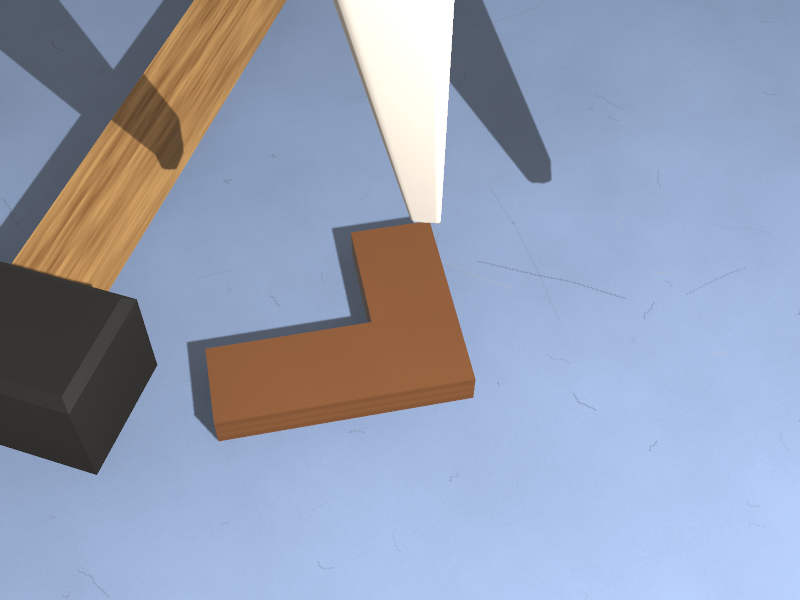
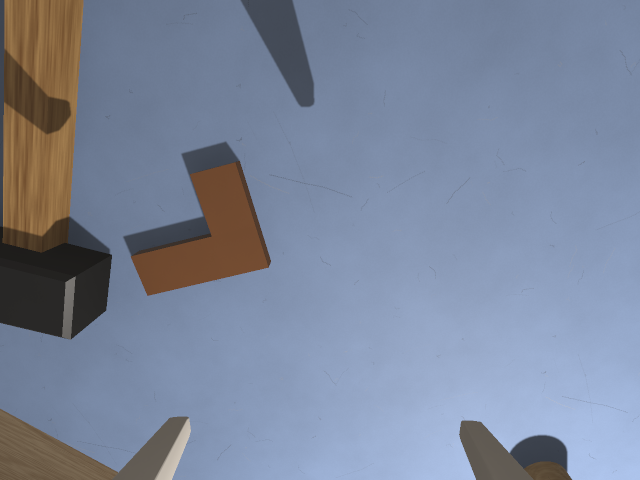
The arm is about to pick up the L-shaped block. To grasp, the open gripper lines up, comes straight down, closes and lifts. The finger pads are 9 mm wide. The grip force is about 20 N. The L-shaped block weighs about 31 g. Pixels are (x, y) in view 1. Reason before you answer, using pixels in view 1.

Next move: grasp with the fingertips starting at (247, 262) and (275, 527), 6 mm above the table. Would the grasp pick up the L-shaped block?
Way in: clear.
The fingers overlap it by 5 mm from their tips.
Width at the pads: 26 mm
Once gripped, the pads press on it head-on.
Weight: about 31 g
Center of mass: (360, 341), 35 mm horizontally from the middle of where it's gripped
The pads can hold that.
Answer: Yes
